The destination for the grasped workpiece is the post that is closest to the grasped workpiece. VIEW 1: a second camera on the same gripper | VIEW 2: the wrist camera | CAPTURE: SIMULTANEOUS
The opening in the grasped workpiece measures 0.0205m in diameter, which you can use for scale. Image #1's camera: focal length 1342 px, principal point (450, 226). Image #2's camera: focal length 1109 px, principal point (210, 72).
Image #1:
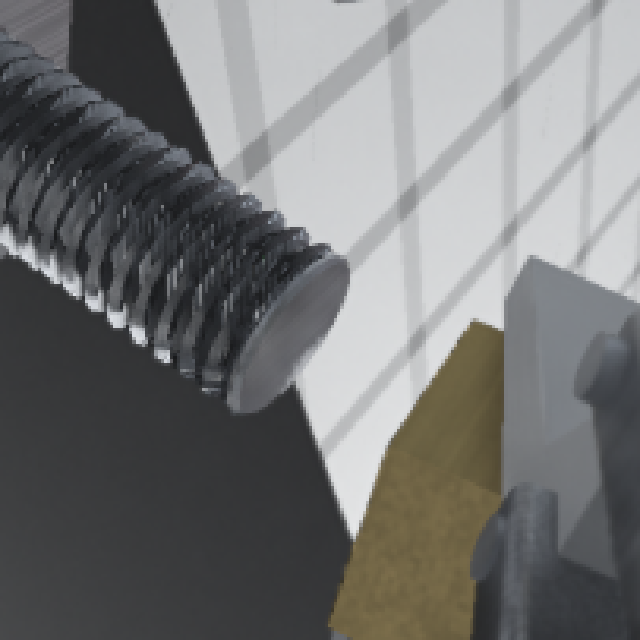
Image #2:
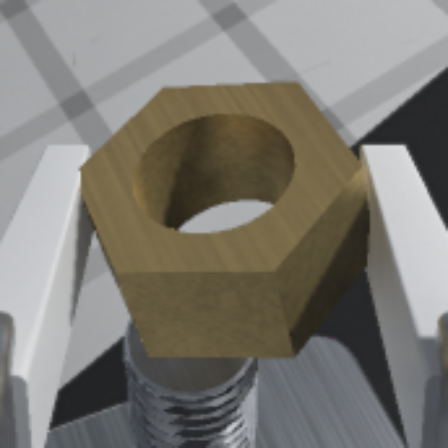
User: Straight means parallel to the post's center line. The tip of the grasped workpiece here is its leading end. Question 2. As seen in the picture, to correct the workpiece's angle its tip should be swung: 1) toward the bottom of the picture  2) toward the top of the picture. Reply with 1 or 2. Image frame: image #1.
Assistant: 2
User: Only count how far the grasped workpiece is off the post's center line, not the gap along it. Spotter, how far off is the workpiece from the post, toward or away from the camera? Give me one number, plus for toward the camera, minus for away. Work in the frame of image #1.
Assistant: -4.1 mm
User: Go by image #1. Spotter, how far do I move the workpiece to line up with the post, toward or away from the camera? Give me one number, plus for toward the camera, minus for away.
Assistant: +4.1 mm
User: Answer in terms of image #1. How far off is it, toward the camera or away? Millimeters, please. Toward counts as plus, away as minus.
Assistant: -4.1 mm
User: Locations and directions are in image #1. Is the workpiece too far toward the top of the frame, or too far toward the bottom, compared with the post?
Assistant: Too far toward the bottom
